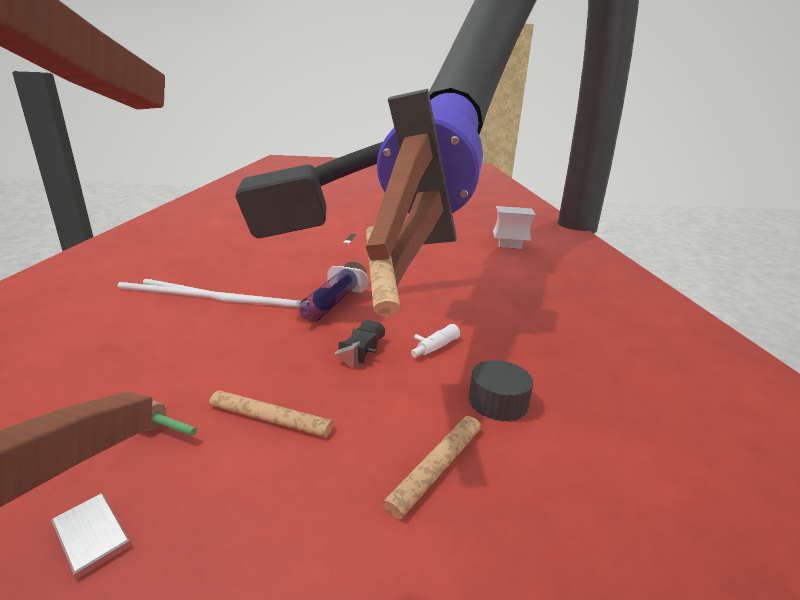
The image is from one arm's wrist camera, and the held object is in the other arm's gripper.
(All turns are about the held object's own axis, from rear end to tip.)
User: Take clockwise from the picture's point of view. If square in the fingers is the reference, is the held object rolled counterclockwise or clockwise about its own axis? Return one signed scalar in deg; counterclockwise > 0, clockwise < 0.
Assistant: -17.3
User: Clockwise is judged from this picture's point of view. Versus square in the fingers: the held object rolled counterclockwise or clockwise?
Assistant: clockwise
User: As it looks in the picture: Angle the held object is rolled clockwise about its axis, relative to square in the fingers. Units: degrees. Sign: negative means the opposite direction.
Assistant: +17.3
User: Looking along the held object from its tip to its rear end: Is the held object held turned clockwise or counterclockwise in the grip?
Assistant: clockwise
